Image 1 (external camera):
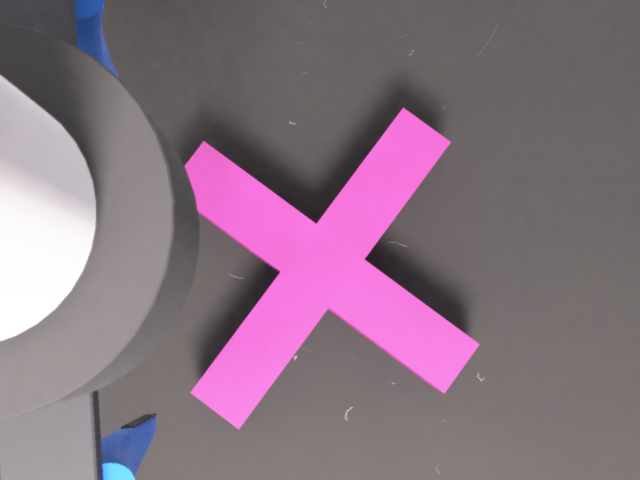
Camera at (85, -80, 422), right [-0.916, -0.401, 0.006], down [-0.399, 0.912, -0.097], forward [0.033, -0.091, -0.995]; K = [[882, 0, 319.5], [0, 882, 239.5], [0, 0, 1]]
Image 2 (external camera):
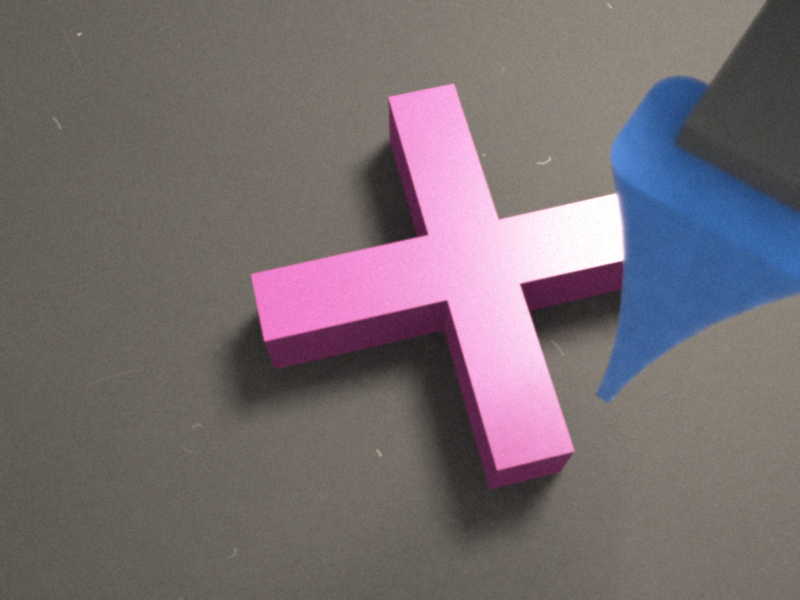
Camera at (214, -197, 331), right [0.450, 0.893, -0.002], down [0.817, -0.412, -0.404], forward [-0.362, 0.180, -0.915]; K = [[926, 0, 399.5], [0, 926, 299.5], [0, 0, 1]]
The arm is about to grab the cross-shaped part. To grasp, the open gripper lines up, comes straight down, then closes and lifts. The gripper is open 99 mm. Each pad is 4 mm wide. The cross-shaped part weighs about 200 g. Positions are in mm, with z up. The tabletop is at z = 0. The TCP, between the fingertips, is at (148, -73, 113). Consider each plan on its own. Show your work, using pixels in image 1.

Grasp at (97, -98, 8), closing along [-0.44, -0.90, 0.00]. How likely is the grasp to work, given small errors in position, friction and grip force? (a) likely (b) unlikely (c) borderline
Open fingertips: (224, 349) and (386, 213)
Their height above the table: 8 mm
Way in: a finger hits the cross-shaped part at (219, 353).
Answer: b

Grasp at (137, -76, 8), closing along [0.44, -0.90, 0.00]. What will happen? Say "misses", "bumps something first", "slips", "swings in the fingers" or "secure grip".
Open fingertips: (204, 184) and (211, 395)
Their height above the table: 8 mm
Way in: a finger hits the cross-shaped part at (201, 400).
Answer: bumps something first
